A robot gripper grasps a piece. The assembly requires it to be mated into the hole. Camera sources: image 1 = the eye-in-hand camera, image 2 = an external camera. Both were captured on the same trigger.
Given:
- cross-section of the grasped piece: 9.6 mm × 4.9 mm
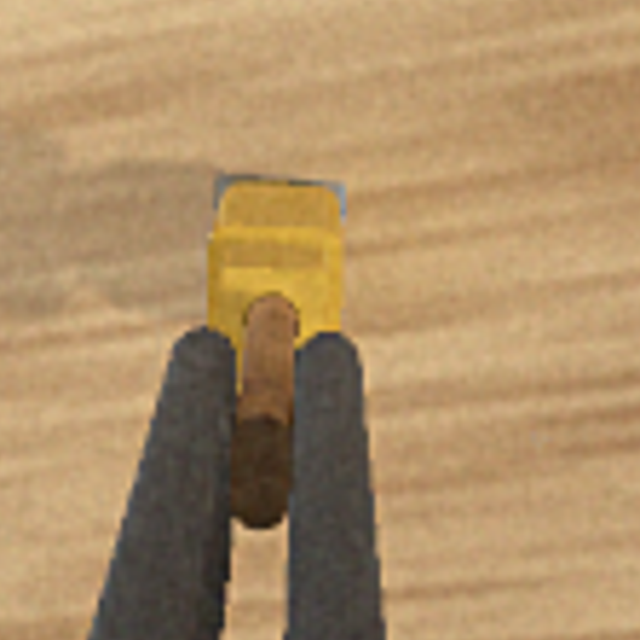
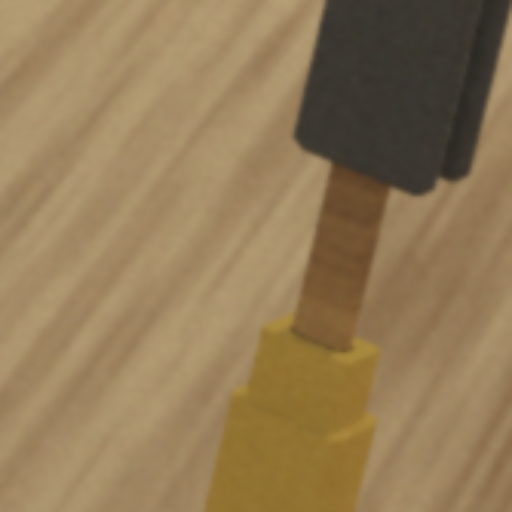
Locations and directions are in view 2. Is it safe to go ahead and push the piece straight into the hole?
Yes. It's lined up and straight, so slide it straight in.
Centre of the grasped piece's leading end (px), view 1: (271, 342)
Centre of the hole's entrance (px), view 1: (271, 343)
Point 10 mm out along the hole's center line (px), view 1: (268, 371)
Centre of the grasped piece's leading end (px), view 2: (321, 336)
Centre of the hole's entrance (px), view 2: (321, 337)
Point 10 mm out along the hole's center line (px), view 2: (337, 275)
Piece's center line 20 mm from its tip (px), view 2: (352, 210)
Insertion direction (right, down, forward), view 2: [-0.21, 0.93, 0.29]
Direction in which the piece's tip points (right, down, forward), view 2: [-0.21, 0.93, 0.29]
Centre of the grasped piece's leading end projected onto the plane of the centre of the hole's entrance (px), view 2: (321, 337)
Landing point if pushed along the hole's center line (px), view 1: (271, 342)
